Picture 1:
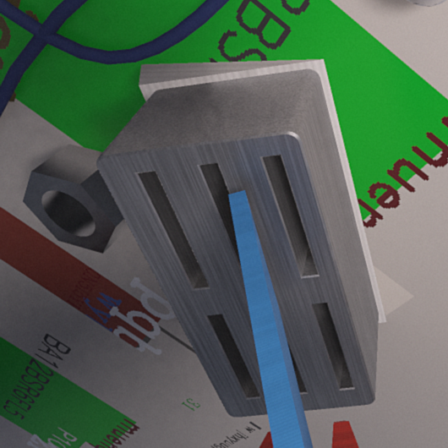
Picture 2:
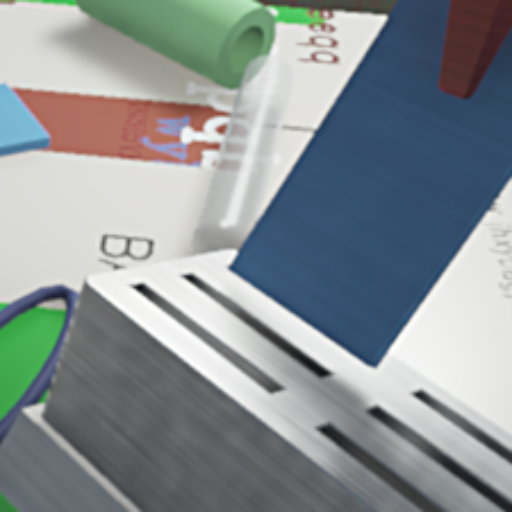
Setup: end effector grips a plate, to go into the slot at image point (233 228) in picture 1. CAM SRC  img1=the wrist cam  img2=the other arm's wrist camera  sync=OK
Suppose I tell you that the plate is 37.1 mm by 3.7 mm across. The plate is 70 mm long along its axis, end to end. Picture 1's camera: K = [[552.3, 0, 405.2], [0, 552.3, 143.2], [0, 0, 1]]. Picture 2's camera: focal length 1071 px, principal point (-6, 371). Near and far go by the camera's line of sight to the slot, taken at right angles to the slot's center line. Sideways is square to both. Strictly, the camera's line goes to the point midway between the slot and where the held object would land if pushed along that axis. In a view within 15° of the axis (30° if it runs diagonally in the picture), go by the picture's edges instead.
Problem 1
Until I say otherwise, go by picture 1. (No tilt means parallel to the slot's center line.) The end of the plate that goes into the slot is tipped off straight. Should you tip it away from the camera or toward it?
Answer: toward
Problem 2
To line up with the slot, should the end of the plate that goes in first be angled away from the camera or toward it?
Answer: toward
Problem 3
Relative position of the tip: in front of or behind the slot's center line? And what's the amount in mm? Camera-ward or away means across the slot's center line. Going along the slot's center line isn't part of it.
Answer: 2.5 mm behind
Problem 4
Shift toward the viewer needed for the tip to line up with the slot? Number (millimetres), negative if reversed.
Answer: 2.5
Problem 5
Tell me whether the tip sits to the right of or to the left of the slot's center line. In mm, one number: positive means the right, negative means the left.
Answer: 7.0
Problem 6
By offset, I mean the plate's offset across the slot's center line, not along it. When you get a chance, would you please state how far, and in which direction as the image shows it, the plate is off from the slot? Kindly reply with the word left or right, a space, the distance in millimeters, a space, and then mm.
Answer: right 7.0 mm
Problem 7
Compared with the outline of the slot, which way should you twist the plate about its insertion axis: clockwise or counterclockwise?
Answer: Twist it counterclockwise.
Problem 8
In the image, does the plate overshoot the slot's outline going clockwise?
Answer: Yes.
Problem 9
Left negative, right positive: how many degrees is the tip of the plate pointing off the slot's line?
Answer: -17°
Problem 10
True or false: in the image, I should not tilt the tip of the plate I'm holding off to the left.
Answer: True
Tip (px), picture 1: (255, 254)
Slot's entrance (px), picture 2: (252, 321)
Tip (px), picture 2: (297, 317)
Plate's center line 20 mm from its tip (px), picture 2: (357, 228)
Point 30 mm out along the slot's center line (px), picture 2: (311, 184)
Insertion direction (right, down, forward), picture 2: [-0.22, 0.81, 0.54]
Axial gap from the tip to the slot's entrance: 3.8 mm
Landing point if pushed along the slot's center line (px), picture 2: (289, 333)
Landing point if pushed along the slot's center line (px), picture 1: (258, 243)
